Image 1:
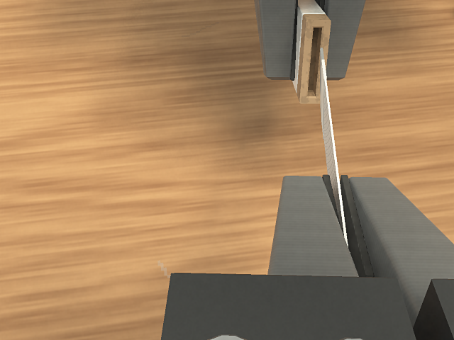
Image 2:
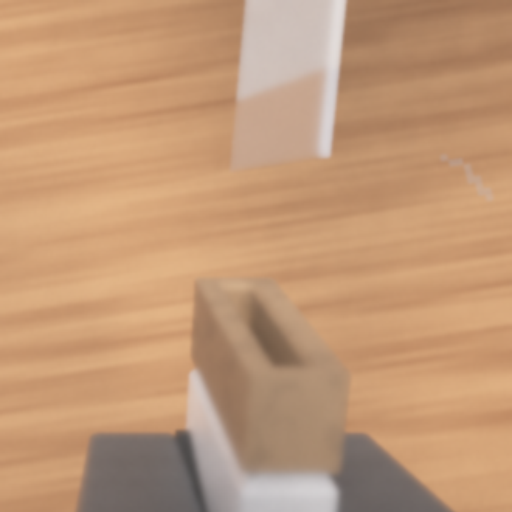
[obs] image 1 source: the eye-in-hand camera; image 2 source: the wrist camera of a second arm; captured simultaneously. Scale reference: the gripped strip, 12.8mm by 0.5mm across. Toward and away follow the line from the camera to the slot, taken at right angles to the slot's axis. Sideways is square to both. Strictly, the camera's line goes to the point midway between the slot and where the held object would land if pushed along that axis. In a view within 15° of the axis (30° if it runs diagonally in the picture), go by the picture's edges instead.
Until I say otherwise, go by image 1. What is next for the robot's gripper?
Tilt the gripped strip's rear end 10° to the right and 10° nearer to the camera, pivoting on its tip. Turn it 7° clockwise, as seen from its rear end. Then push it straight in.

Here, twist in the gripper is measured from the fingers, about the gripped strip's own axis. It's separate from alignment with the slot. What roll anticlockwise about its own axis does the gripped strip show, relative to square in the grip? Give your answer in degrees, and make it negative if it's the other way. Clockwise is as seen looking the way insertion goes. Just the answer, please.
7
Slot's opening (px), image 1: (314, 63)
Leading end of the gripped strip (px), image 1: (321, 78)
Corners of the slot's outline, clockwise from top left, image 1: (313, 28), (322, 28), (315, 96), (307, 96)
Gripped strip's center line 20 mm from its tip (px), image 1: (329, 148)
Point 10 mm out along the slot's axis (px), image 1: (322, 80)
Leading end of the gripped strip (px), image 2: (274, 164)
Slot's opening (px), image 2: (262, 320)
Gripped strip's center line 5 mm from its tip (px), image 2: (283, 66)
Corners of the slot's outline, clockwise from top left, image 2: (223, 284), (252, 284), (311, 365), (275, 365)
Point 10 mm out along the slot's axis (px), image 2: (278, 133)
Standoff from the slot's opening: 8 mm
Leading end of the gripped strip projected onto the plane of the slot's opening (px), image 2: (261, 318)
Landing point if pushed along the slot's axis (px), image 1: (314, 65)

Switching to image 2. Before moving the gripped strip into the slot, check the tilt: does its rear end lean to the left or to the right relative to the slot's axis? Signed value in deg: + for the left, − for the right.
-1

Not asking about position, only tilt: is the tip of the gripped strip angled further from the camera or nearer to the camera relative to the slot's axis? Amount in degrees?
14° nearer

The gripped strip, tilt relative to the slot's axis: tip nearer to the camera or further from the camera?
Nearer
